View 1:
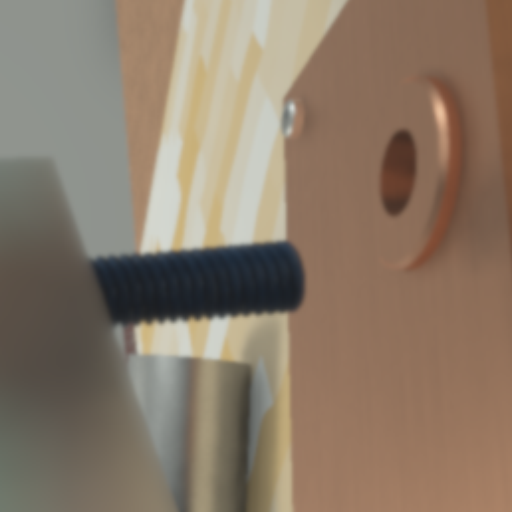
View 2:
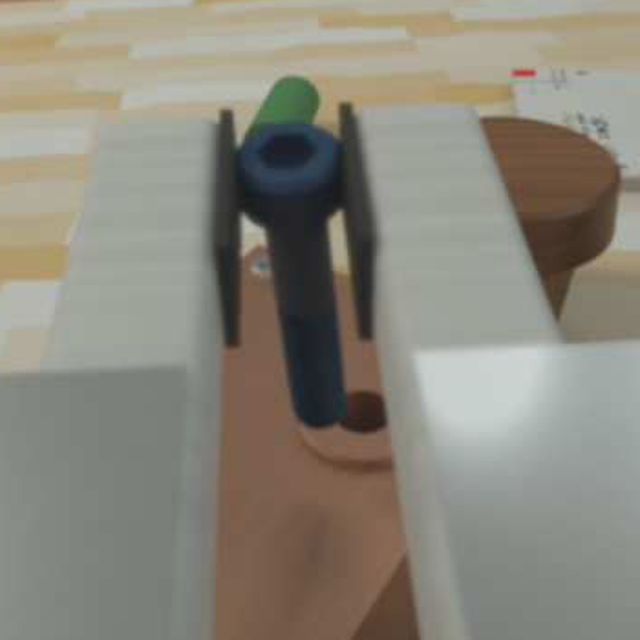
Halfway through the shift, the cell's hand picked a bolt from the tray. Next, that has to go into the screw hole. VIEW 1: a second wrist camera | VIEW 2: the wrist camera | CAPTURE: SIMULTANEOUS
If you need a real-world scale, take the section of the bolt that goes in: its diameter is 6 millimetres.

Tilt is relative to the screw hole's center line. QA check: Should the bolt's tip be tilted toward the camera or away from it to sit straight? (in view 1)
The tip should be tilted 8.6° toward the camera.
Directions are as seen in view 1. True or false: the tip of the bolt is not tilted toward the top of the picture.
False
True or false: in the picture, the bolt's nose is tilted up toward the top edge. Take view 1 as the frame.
True
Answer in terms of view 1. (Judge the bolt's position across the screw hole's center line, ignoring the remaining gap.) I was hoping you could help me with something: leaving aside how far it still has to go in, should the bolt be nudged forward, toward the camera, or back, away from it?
back
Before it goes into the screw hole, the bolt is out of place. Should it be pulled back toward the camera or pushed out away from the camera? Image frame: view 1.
Pushed out
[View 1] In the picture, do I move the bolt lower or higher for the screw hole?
Move it higher in the picture.
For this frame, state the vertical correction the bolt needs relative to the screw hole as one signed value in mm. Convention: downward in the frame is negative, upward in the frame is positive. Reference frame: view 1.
+8.9 mm
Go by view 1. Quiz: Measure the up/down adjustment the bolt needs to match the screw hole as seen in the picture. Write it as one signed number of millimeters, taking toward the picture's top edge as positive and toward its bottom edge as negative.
+8.9 mm
